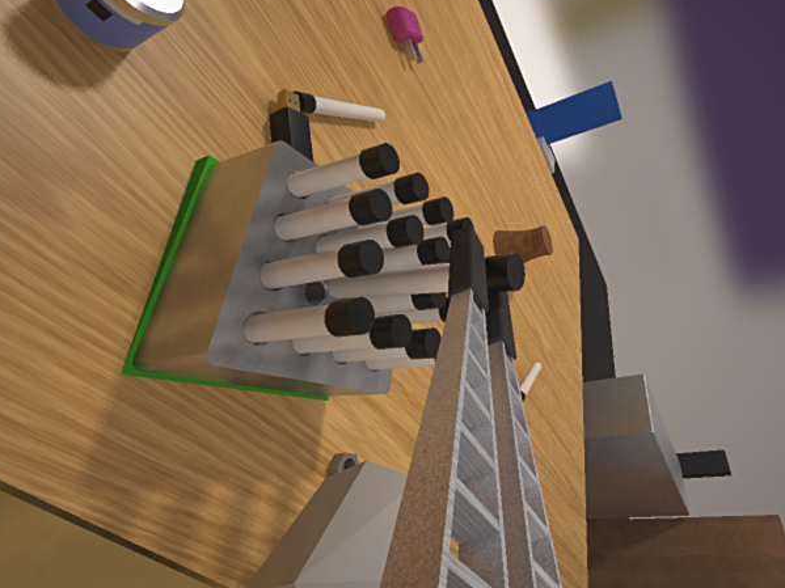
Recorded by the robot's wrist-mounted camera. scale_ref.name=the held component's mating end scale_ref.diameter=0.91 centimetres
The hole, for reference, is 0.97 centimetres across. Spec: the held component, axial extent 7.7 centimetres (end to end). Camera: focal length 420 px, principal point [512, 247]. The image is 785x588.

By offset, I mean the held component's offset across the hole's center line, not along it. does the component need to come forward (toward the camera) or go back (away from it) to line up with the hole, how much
forward, 1 mm
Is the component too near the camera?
No
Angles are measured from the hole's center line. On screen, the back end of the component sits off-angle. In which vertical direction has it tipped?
Down
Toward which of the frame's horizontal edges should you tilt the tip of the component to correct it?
Toward the bottom edge
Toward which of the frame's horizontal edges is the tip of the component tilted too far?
Toward the top edge
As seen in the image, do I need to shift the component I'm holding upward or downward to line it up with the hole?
downward
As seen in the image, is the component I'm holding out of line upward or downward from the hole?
upward
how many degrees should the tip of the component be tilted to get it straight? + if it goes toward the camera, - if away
+7°
